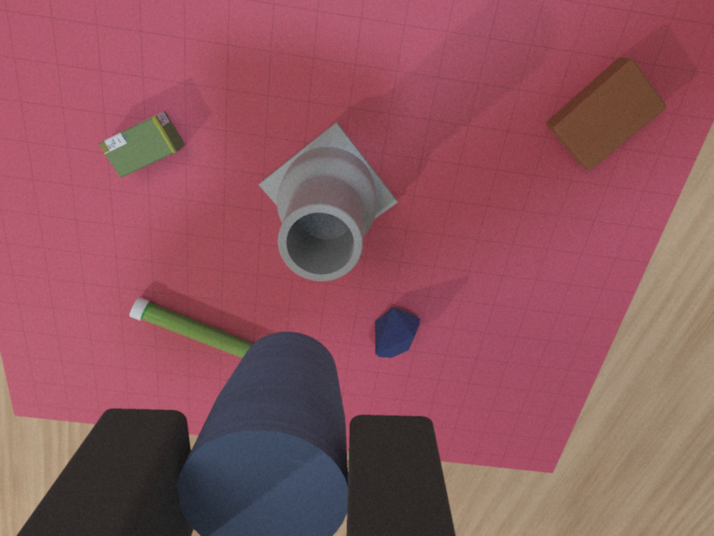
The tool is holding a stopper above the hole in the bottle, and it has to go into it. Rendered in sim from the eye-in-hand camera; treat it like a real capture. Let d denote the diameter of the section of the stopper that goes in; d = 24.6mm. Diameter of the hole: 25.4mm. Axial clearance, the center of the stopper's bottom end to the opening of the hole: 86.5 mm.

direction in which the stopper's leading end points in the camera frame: [-0.01, -0.38, 0.92]
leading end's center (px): (289, 373)

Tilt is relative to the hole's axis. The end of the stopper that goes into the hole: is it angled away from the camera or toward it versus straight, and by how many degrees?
Away from the camera, 4.8°

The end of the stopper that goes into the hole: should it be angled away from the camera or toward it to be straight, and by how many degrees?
Toward the camera, 4.8°

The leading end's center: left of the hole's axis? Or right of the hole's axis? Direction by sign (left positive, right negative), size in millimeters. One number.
2.2

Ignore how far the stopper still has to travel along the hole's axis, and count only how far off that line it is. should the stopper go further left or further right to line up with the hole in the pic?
further right
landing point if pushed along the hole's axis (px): (318, 220)
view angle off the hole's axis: 25.0 deg
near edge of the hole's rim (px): (325, 213)
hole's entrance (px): (320, 244)

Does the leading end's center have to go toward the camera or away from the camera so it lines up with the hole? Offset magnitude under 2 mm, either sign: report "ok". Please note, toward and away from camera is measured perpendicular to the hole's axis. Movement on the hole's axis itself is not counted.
away

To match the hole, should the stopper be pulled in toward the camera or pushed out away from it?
Pushed out
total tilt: 4.8 deg
